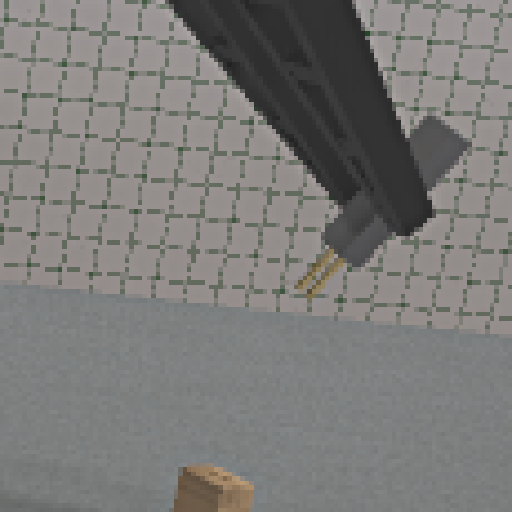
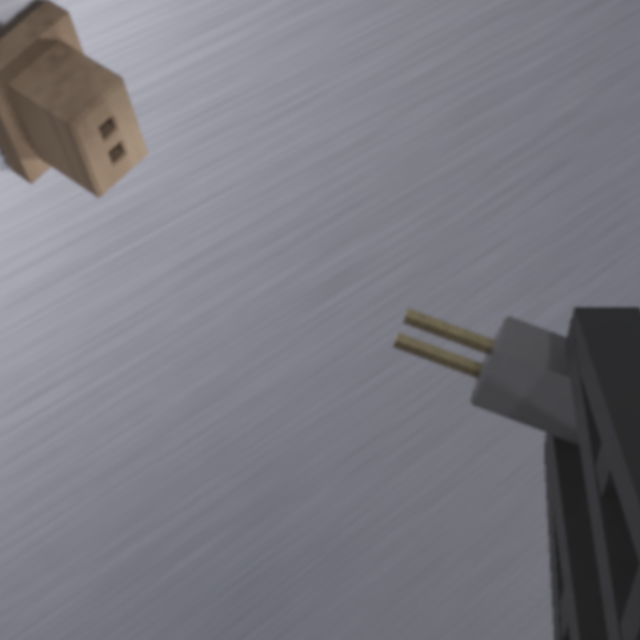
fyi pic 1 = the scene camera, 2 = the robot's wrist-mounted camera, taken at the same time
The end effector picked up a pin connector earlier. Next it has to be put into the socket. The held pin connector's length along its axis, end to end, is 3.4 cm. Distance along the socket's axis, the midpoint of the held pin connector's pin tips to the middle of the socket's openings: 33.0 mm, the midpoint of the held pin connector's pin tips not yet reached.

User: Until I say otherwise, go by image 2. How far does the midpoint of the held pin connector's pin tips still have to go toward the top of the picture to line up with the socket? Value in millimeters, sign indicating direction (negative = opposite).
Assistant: 0.3

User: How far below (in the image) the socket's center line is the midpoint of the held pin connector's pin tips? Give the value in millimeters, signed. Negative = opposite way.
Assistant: 0.3

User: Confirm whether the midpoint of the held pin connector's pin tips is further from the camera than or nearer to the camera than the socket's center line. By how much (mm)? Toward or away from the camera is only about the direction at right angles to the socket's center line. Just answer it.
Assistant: 7.5 mm further

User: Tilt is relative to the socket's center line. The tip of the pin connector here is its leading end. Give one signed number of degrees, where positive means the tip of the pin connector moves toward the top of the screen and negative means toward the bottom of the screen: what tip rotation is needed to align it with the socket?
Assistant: 12

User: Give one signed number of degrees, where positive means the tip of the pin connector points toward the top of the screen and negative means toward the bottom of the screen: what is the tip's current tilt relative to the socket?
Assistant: -12

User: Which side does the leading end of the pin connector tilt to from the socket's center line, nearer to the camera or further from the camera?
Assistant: Nearer

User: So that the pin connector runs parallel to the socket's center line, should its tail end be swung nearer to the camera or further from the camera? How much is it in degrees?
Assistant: 27 deg nearer

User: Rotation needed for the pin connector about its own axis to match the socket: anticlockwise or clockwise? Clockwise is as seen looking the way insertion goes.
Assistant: Anticlockwise

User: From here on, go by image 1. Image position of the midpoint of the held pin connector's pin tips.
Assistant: (302, 293)

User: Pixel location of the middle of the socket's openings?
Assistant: (218, 475)

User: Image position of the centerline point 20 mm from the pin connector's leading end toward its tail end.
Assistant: (389, 196)

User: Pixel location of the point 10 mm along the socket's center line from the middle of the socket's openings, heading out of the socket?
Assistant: (230, 418)

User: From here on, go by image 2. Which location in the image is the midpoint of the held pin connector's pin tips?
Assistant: (400, 327)

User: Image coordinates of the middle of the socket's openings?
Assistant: (113, 141)

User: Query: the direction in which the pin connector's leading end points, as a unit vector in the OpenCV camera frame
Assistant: [-0.94, -0.35, 0.03]

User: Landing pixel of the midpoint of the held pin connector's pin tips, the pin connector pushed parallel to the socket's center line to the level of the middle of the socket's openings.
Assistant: (151, 169)

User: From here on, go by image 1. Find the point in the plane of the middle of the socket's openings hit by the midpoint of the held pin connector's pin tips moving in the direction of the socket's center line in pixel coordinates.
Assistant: (260, 488)
